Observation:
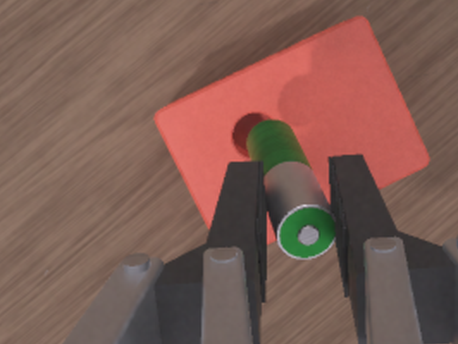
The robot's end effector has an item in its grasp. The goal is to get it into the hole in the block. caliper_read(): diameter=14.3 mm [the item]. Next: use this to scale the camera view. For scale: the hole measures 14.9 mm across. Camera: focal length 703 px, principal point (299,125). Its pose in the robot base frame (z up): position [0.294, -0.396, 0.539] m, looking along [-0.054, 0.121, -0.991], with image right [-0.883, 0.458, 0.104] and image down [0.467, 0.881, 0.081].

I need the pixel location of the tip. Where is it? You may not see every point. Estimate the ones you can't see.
(271,141)
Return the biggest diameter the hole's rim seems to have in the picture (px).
47
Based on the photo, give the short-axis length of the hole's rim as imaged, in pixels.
46
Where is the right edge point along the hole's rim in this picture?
(279,135)
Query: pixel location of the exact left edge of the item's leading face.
(246,143)
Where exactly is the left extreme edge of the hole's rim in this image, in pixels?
(232,136)
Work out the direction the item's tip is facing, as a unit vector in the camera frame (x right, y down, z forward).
[-0.20, -0.39, 0.90]
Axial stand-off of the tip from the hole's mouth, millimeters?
Unclear from nearly end-on: about 4 to 27 mm. A look from the side would settle it.
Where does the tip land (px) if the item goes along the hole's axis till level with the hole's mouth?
(266,134)
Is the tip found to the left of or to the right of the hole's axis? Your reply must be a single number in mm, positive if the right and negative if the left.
+3
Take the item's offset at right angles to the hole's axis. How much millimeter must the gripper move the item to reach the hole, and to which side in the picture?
3 mm to the left
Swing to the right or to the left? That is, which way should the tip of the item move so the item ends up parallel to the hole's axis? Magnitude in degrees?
6 deg right
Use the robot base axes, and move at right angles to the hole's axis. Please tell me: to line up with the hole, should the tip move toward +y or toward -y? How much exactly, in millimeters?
1 mm -y
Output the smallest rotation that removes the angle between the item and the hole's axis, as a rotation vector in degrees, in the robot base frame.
[19, -3, 0]
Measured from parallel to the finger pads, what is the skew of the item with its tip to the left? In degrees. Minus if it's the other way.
+9
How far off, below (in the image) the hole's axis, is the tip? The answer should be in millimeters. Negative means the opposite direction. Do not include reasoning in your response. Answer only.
0
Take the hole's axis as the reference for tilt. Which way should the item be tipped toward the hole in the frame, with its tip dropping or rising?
dropping
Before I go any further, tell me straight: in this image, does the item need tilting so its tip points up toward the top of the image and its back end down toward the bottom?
No
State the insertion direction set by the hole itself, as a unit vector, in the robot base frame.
[0.00, 0.00, -1.00]
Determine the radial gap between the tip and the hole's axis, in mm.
3
